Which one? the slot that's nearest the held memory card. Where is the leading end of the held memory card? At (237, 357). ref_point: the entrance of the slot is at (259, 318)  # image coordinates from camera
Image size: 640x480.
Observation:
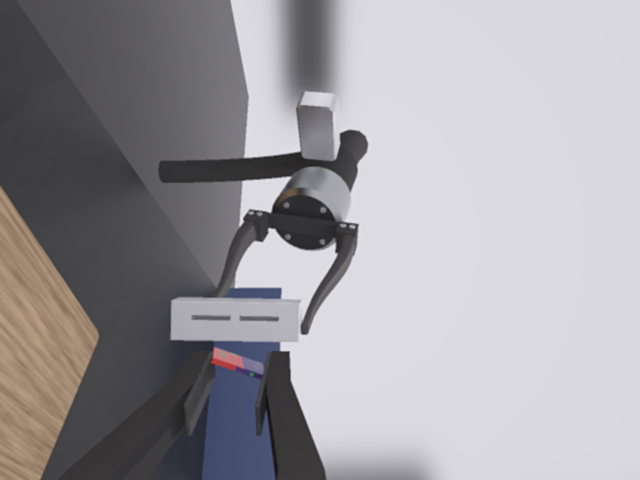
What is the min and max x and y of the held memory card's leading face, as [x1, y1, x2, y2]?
[212, 346, 262, 367]
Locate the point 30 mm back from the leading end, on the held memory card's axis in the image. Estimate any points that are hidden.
(240, 369)
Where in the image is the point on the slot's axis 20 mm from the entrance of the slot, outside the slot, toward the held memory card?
(254, 324)
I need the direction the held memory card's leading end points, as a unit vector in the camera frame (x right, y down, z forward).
[-0.23, 0.12, 0.97]
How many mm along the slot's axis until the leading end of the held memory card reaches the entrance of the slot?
Can't tell exactly from nearly end-on: probably 58 to 86 mm. A side view would settle it.
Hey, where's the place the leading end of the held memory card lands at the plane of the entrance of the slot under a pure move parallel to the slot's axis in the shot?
(258, 327)
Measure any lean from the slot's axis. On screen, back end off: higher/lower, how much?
Higher, 7°
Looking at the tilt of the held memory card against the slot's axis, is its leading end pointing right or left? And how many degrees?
left, 13°
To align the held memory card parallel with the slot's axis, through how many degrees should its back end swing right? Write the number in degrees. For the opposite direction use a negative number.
-13
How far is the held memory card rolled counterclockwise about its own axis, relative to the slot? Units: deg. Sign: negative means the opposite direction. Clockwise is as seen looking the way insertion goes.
-20
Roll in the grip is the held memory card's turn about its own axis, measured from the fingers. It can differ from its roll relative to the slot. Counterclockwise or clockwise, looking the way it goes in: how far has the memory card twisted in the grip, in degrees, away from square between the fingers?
clockwise, 21 degrees
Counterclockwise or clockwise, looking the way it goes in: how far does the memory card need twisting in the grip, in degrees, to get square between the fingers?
counterclockwise, 21 degrees
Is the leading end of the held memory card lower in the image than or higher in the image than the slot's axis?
lower
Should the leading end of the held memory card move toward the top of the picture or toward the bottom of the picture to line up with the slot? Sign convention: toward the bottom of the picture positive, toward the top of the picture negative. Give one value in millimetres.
-5.8
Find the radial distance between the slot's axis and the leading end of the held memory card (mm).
5.8 mm
